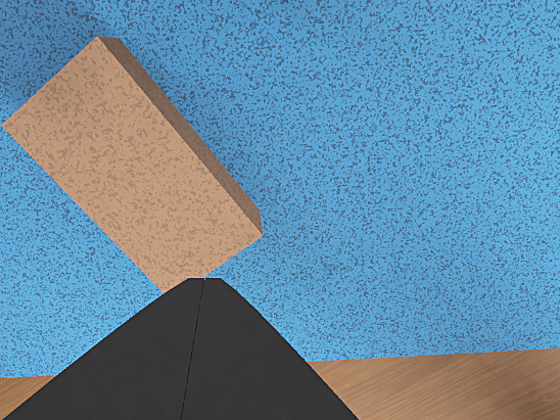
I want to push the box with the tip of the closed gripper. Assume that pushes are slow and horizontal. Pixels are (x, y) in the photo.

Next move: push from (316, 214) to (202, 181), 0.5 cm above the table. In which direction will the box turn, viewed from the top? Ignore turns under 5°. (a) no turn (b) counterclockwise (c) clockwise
c
